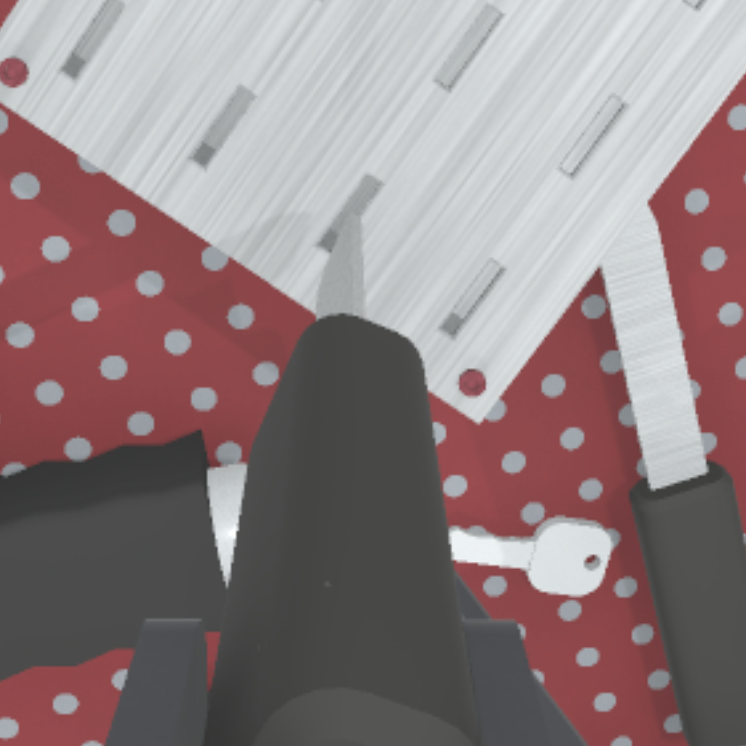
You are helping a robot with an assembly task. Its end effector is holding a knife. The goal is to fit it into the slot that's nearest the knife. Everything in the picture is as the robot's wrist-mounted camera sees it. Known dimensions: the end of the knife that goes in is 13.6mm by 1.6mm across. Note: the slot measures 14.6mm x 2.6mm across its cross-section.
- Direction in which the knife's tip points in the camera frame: [-0.05, -0.25, 0.97]
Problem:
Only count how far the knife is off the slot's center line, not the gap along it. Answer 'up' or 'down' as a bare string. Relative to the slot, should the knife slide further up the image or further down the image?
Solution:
up
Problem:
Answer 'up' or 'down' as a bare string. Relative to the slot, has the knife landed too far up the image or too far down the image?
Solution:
down
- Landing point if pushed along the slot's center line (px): (342, 224)
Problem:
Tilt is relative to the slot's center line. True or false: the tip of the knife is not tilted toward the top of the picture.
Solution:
False
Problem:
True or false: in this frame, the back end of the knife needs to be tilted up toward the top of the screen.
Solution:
True
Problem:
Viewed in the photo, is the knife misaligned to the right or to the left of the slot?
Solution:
Left
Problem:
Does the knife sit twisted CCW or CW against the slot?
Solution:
It sits twisted 11.9° CCW.
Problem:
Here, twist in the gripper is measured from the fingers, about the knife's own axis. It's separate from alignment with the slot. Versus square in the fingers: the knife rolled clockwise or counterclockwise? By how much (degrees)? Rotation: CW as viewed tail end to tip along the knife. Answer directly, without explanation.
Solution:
21.7° clockwise
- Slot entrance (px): (348, 215)
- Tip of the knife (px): (339, 240)
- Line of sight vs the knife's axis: 15.4°
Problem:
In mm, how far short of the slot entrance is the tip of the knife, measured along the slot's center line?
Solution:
Hard to tell when looking along the axis: about 0 to 18 mm. A look from the side would settle it.
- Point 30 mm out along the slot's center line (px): (342, 257)
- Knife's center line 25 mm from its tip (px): (338, 287)
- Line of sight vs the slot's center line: 12.0°
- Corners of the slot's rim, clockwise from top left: (367, 175), (380, 184), (330, 254), (317, 245)
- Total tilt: 3.1°
